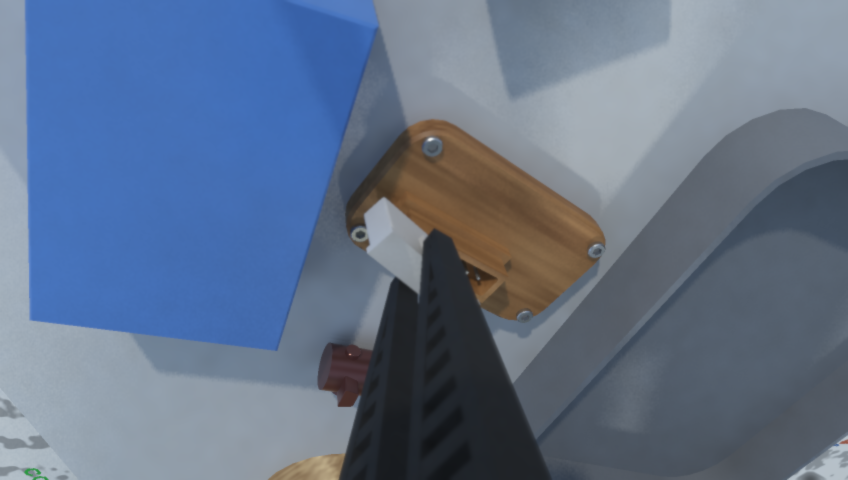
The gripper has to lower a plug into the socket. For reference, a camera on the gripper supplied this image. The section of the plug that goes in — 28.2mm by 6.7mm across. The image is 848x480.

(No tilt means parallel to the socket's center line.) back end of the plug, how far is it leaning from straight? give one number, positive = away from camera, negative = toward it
-5°
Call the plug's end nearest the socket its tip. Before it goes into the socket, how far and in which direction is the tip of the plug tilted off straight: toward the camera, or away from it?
5° away from the camera
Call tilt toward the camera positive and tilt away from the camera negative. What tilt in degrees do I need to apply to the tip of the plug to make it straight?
+5°
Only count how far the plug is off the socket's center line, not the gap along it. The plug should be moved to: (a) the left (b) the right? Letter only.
b
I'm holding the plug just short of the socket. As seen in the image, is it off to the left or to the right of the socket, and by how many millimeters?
To the left, 7.2 mm
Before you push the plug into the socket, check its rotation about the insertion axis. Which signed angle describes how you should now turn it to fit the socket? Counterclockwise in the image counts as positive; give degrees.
+11°
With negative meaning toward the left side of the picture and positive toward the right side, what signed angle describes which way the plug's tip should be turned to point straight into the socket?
+3°
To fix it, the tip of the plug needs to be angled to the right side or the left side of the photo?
It needs to be angled to the right side.
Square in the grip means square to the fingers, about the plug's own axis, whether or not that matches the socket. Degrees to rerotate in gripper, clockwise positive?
-16°
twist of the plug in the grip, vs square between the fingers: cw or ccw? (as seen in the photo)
cw
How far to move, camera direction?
14.7 mm away from the camera.
